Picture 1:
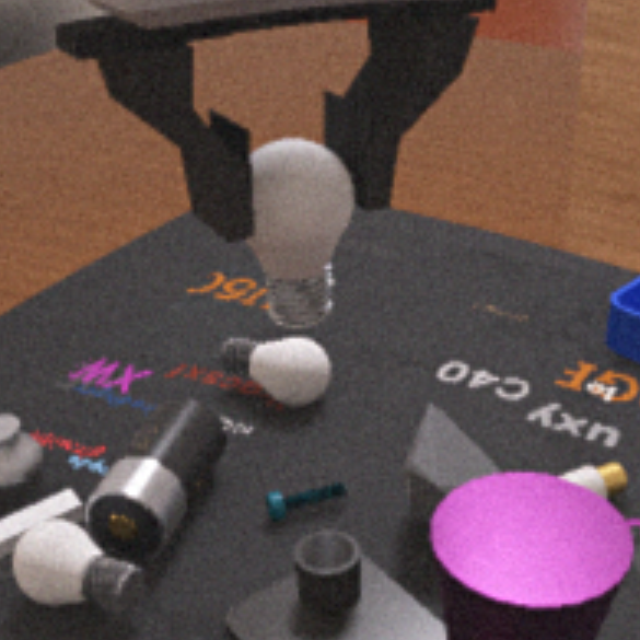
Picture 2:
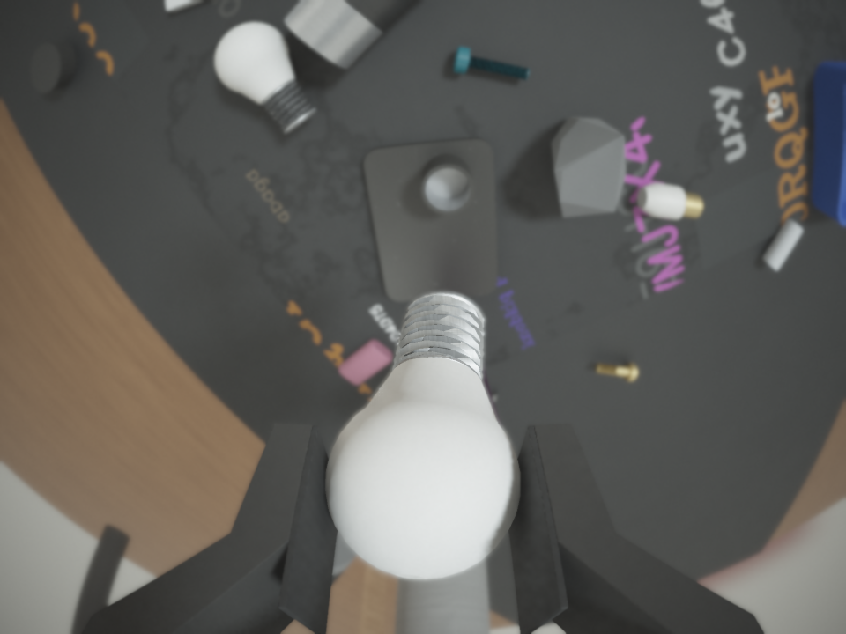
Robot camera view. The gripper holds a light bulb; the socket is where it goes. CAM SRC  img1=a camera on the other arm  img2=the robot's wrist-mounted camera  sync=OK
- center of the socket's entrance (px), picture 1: [327, 551]
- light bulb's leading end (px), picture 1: [300, 310]
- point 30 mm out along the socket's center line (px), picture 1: [322, 478]
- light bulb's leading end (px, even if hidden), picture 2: [444, 320]
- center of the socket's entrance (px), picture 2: [448, 190]
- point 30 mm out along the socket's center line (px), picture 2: [451, 216]
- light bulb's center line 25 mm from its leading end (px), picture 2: [430, 425]
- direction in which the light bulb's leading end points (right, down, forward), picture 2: [0.12, -0.71, 0.70]
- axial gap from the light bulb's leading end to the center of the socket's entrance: 89.0 mm
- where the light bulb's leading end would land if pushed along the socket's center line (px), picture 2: [438, 189]
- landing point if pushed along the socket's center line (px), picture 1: [317, 555]
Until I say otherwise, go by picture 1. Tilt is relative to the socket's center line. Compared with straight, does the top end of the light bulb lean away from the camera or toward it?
toward
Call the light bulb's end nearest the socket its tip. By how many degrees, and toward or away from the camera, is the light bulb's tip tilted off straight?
12 degrees, away from the camera.
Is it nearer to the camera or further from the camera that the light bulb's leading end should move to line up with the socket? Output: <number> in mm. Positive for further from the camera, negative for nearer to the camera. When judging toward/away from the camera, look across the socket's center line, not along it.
1.6
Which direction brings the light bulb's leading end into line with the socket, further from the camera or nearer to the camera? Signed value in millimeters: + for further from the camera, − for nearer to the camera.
1.6
